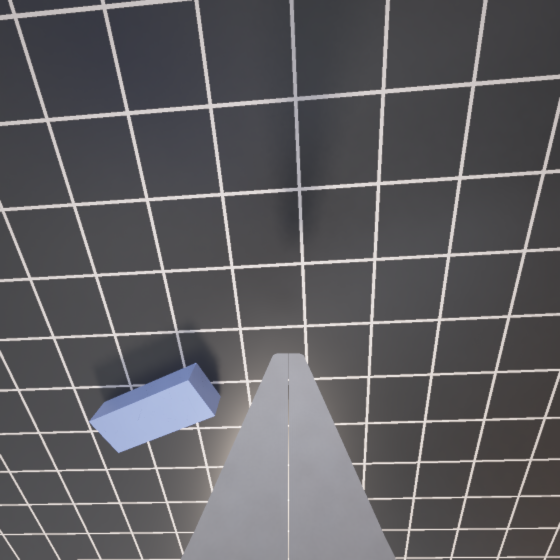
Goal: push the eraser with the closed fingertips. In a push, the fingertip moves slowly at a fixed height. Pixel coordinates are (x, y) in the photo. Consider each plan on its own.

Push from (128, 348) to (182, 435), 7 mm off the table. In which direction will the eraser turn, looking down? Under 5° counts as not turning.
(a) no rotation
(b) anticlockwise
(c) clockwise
c

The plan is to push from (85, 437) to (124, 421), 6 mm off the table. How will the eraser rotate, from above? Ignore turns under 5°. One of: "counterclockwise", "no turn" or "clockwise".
no turn

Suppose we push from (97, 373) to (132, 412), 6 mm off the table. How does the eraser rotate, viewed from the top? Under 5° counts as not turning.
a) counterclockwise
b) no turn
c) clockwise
a

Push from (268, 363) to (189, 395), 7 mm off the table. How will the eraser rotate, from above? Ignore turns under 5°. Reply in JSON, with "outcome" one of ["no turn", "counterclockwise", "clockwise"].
{"outcome": "no turn"}

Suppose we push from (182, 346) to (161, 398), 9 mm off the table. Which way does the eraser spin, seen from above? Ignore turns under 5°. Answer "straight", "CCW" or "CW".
CW

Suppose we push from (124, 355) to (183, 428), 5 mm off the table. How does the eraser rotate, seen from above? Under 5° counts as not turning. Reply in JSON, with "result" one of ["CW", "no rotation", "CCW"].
{"result": "CW"}

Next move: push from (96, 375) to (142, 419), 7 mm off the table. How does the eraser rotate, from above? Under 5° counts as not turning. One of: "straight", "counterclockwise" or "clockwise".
counterclockwise

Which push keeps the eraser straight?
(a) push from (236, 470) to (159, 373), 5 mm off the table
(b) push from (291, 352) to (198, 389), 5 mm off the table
(b)

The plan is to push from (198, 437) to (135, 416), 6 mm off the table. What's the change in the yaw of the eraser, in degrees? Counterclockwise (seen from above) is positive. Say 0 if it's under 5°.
-27

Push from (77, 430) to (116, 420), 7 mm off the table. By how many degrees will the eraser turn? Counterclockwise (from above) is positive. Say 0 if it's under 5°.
0
